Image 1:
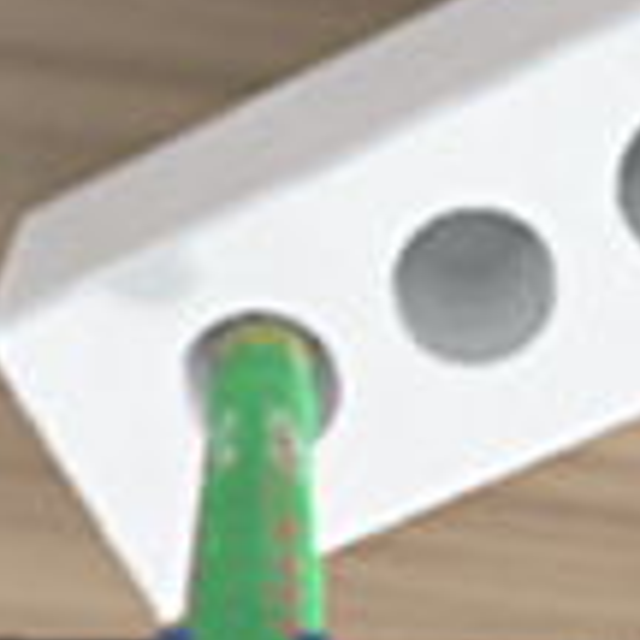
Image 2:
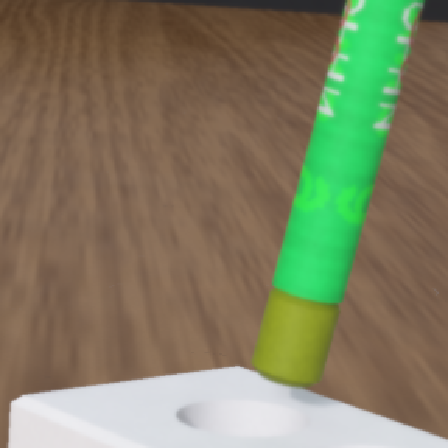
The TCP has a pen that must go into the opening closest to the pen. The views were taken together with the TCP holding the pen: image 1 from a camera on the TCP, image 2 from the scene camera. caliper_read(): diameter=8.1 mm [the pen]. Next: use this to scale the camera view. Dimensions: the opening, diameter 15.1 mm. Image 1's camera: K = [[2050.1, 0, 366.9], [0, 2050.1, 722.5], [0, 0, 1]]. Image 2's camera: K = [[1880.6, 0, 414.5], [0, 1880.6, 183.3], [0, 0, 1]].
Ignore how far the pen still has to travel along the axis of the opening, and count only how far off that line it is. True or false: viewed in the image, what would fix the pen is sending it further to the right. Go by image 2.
False
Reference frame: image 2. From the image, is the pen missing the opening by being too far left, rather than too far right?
No
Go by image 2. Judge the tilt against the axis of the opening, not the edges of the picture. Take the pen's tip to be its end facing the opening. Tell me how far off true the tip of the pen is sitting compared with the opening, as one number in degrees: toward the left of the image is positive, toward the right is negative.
11°
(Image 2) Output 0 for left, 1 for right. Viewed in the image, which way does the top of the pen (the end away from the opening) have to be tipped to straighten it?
0
